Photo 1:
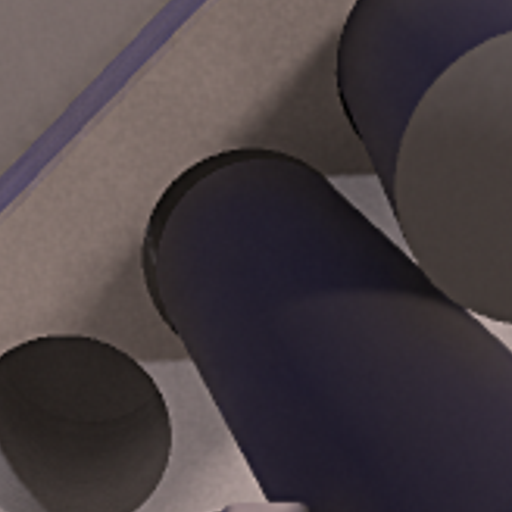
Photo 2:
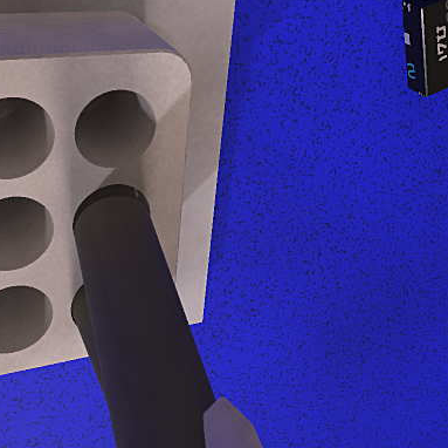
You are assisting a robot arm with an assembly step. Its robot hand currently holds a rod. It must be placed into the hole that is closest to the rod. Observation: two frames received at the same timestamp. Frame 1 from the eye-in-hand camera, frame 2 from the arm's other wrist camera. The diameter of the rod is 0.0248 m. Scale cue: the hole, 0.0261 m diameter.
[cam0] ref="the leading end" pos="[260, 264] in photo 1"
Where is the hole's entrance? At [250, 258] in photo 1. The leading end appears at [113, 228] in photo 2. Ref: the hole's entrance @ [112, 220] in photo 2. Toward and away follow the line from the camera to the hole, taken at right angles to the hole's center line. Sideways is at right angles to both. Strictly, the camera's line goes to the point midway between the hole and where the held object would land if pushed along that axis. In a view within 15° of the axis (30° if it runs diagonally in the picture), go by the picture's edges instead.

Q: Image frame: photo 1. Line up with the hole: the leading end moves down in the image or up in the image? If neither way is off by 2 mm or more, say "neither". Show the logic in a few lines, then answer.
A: Leading end at [260, 264], hole at [250, 258]
Gap along the axis ≈ 3.5 mm
Pushed straight in, it lands at [259, 257]
Its miss has a component of 0.3 px up in the image
Scale that way ≈ 8.24 px/mm
Offset = 0.3 / 8.24 = 0.0 mm
=> neither
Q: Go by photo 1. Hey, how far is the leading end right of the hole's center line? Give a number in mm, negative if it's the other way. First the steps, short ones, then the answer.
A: Leading end at [260, 264], hole at [250, 258]
Gap along the axis ≈ 3.5 mm
Pushed straight in, it lands at [259, 257]
Its miss has a component of 8.7 px right
Scale that way ≈ 8.32 px/mm
Offset = 8.7 / 8.32 = 1.0 mm
=> +1.0
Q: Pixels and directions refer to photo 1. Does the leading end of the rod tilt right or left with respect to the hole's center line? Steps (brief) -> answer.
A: Leading end at [260, 264]
50 mm back along its center line: [357, 391]
If it were straight, that would be at [274, 392]
The difference has a component of 83.7 px right
At about 10.59 px/mm, that's 83.7 / 10.59 = 7.9 mm
Its tail end leans asin(7.9 / 50) = 9° that way, so its leading end points left
=> left
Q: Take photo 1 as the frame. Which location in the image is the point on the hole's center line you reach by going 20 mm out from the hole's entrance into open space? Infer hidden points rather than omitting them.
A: [254, 300]
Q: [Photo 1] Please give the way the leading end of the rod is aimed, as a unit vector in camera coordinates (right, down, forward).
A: [-0.17, -0.41, 0.90]
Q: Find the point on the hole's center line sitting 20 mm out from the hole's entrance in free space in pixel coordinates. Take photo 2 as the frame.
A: [131, 254]
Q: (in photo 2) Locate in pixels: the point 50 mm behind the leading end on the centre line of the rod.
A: [146, 349]
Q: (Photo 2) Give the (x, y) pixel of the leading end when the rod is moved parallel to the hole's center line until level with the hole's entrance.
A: [109, 222]
